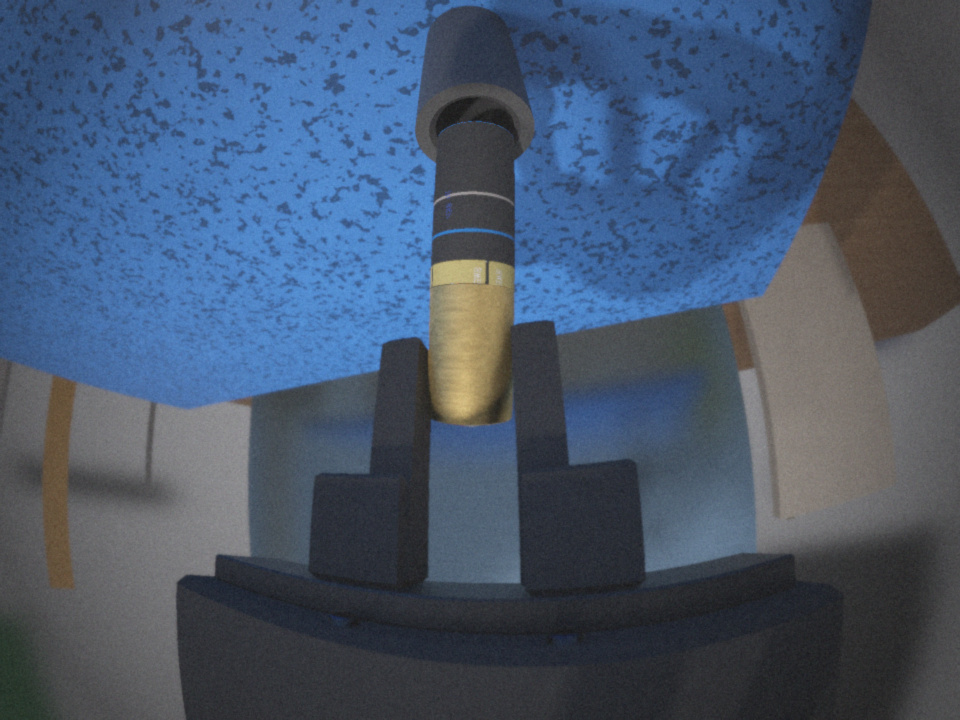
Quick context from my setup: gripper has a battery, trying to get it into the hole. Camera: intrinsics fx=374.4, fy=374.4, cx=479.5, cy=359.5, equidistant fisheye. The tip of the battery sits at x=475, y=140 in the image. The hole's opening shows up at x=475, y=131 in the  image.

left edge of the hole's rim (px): x=435, y=135
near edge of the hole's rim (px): x=472, y=100
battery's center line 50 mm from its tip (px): x=471, y=349
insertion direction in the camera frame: [-0.05, -0.95, 0.30]
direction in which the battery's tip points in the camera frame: [0.02, -1.00, -0.04]
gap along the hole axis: 3.0 mm
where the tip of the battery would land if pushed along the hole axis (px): x=475, y=133
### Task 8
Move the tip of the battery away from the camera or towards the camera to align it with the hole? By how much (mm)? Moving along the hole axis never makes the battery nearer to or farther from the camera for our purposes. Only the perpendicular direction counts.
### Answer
towards, 0.4 mm
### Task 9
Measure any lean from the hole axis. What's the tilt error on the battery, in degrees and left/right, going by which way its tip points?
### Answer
4.4° right
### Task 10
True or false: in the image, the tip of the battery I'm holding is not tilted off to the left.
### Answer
True
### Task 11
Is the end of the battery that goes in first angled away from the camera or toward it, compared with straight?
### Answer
toward
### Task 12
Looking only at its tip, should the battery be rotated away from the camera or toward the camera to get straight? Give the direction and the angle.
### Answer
Away from the camera, 19.5°
